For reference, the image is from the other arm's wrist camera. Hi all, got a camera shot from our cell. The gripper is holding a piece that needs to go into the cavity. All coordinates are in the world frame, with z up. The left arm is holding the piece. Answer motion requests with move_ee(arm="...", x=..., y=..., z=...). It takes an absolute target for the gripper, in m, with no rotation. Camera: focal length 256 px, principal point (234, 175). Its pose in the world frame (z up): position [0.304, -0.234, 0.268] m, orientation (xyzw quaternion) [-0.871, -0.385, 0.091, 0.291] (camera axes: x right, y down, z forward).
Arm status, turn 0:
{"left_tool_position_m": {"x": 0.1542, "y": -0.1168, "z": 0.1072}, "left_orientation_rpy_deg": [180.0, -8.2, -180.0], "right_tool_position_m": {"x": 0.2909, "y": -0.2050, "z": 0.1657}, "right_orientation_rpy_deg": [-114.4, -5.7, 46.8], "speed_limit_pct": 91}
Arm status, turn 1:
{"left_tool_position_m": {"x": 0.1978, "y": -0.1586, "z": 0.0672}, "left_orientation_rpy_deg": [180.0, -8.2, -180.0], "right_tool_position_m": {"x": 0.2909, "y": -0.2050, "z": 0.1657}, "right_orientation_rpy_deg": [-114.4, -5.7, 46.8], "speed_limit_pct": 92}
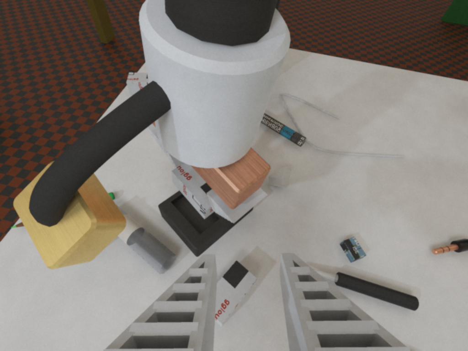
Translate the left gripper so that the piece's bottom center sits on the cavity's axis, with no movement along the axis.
move_ee(arm="left", x=0.1968, y=-0.1646, z=0.0672)
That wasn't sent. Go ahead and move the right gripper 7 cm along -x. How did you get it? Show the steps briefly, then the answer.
Now at {"x": 0.2909, "y": -0.2050, "z": 0.1657}
Move by {"x": -0.0700, "y": 0.0000, "z": 0.0000}
x: 0.2909 - 0.0700 = 0.2209
y: -0.2050 + 0.0000 = -0.2050
z: 0.1657 + 0.0000 = 0.1657
Answer: move_ee(arm="right", x=0.2209, y=-0.2050, z=0.1657)
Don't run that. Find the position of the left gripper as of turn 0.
{"x": 0.1542, "y": -0.1168, "z": 0.1072}
